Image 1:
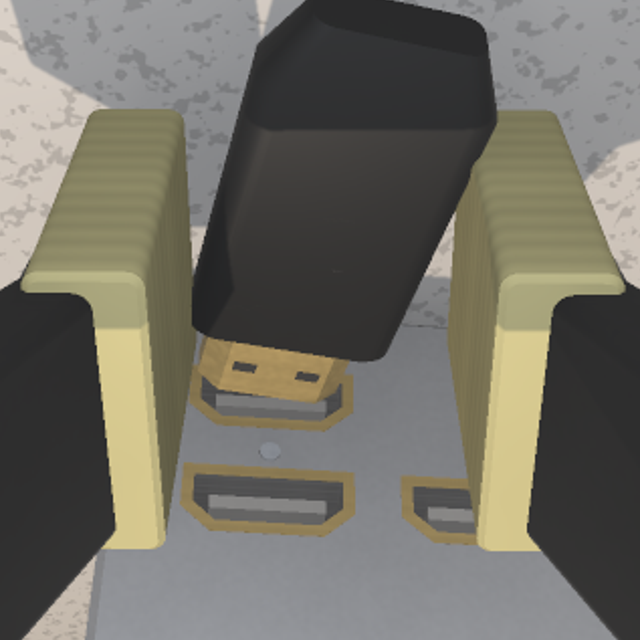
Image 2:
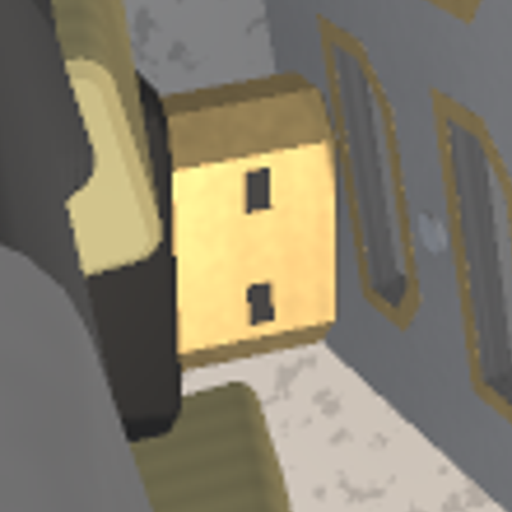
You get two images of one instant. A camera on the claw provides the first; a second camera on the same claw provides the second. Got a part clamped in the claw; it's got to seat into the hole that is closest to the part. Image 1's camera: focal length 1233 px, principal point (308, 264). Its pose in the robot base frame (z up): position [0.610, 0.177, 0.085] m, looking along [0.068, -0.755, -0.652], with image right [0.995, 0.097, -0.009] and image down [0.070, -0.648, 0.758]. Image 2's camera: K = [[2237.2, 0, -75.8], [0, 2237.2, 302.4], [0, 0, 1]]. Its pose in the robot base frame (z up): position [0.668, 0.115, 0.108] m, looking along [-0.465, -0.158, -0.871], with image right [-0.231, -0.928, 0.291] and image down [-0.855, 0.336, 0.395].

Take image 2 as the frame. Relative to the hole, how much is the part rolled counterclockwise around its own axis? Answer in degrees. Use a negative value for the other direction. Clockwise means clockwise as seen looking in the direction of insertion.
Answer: 0

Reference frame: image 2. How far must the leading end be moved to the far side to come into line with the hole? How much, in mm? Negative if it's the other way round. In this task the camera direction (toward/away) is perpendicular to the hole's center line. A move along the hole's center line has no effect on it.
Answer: -0.5

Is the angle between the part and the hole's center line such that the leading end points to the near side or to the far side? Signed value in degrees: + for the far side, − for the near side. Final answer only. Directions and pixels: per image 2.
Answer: 3

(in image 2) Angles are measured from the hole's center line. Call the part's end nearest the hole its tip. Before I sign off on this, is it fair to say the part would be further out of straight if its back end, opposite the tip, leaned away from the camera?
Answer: No

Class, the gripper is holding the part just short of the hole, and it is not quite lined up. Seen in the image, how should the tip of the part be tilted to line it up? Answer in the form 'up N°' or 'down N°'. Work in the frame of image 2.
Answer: up 8°

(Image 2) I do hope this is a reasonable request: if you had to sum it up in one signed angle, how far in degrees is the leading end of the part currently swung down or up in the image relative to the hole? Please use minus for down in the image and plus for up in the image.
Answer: -8°
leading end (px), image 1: (266, 379)
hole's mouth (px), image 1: (271, 398)
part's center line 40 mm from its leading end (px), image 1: (382, 71)
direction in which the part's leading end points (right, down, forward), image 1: [-0.24, 0.65, 0.72]
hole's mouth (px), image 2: (373, 184)
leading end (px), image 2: (320, 214)
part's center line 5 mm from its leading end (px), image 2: (227, 233)
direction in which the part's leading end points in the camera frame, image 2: [0.96, -0.19, 0.20]
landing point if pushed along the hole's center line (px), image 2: (373, 195)
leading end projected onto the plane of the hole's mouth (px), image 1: (264, 396)

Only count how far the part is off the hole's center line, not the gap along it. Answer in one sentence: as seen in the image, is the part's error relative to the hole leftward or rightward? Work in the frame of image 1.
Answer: Its error is leftward.
